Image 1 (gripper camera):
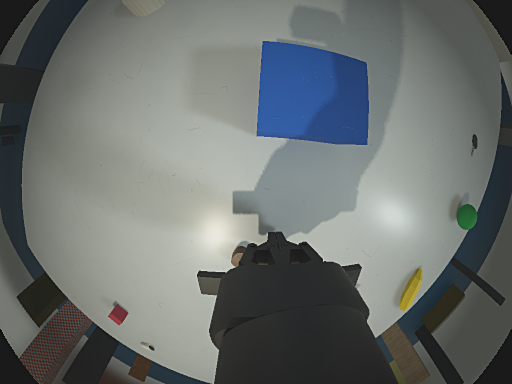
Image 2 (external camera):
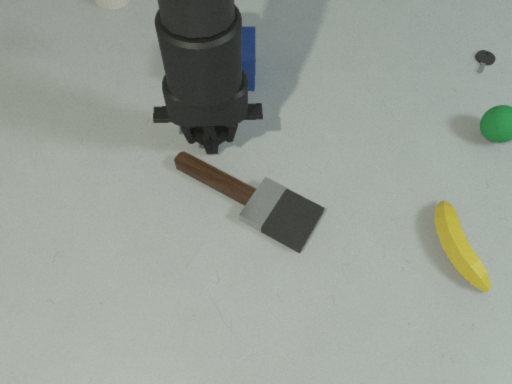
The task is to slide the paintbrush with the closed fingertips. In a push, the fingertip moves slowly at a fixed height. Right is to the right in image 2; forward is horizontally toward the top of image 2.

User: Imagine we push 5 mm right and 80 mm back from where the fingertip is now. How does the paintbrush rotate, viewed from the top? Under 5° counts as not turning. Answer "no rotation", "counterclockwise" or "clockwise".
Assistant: counterclockwise
